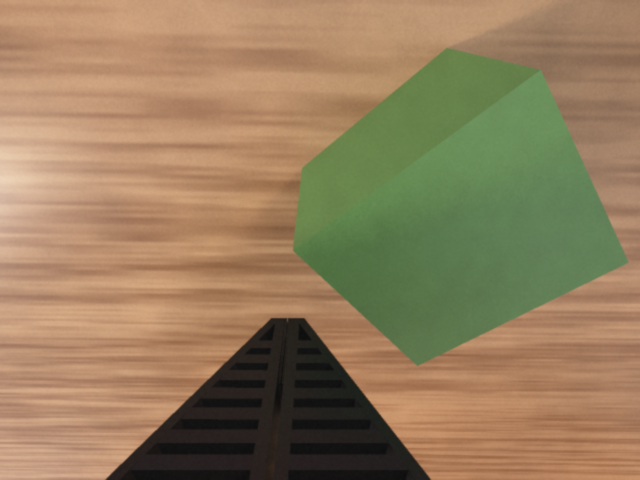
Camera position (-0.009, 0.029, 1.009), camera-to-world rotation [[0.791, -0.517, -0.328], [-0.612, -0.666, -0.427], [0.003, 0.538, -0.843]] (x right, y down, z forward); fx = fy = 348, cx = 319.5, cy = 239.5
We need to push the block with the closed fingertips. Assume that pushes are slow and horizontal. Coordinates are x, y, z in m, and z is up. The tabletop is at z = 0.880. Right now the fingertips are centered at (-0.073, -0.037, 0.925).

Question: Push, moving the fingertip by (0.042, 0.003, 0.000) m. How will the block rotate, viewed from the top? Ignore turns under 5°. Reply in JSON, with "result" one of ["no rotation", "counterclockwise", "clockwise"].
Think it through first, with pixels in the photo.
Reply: The push goes from (288, 333) to (389, 267).
In the photo, it goes mostly right.
The center of mass is at (432, 205). Projected to the push's height, it's at (448, 232).
The push's line passes through the center of mass.
Pushing right, through the center of mass, slides it with almost no turn.
Answer: {"result": "no rotation"}

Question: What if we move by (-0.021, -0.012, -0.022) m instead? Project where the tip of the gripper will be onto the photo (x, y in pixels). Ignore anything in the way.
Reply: (272, 331)

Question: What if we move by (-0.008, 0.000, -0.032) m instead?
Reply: (279, 285)

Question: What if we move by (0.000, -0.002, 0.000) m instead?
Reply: (291, 335)

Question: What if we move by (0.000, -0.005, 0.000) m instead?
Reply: (297, 340)
